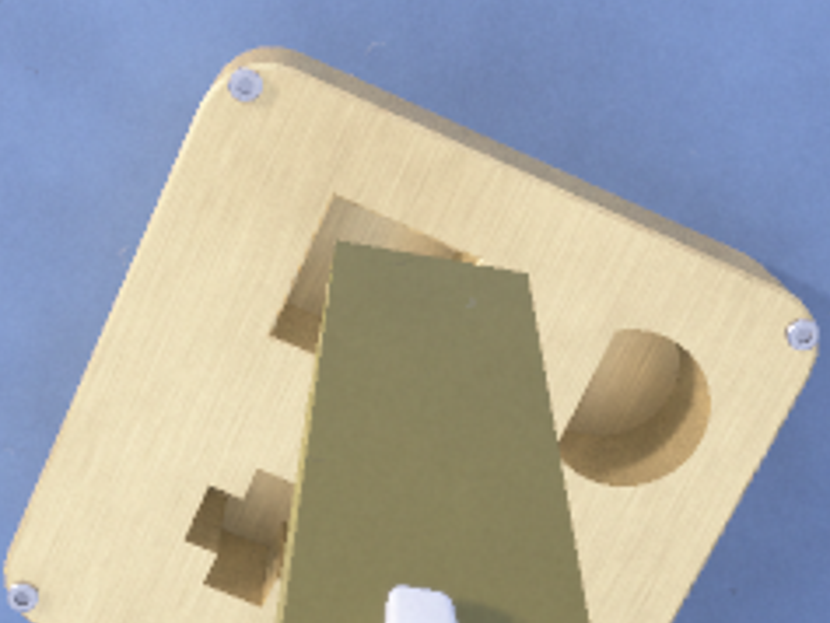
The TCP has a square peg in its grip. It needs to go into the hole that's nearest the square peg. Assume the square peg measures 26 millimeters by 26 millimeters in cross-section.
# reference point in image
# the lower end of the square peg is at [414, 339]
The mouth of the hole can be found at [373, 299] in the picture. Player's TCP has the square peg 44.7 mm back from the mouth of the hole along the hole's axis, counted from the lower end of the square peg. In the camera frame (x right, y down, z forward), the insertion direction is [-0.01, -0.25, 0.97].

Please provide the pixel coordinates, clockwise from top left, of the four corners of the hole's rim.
[333, 197], [478, 260], [411, 397], [269, 336]

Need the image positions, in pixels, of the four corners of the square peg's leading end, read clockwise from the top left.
[343, 246], [516, 275], [481, 427], [316, 399]

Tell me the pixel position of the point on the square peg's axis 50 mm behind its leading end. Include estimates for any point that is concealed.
[413, 543]

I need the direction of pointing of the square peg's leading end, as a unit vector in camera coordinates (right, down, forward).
[0.04, -0.38, 0.92]

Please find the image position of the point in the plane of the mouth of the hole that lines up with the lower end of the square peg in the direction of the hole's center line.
[401, 258]

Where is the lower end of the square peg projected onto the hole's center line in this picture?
[380, 387]

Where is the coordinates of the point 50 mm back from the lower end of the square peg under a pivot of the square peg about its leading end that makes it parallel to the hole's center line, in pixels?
[437, 482]

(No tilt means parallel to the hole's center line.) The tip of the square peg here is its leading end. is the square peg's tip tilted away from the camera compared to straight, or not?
no

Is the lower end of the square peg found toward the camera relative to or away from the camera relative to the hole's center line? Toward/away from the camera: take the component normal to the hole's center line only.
Toward

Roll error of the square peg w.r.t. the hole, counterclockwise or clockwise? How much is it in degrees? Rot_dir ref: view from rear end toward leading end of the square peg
Counterclockwise, 15°

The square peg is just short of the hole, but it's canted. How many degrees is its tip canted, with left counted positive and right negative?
-4°

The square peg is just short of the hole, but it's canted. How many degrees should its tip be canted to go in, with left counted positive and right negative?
+4°

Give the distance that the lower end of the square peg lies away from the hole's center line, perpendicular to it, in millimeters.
8.4 mm
